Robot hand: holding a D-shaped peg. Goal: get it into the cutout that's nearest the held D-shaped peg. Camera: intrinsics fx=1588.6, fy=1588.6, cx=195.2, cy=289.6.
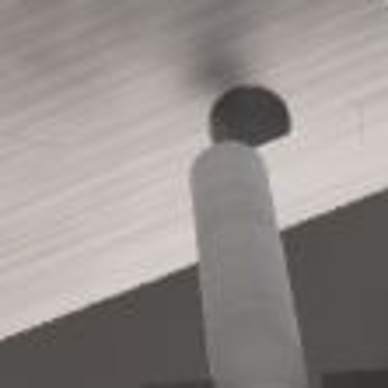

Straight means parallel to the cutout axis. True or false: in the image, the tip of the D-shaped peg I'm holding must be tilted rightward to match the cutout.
True

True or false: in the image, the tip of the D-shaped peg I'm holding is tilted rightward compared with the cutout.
False

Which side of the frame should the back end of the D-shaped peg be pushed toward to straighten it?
Left

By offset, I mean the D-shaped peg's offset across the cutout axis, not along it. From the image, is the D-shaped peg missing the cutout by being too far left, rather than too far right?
Yes

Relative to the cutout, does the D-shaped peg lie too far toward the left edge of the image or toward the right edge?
It lies too far toward the left edge.

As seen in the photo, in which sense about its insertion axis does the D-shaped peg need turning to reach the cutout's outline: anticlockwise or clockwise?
anticlockwise

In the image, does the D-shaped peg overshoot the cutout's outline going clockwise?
Yes.

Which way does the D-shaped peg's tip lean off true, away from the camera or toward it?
Toward
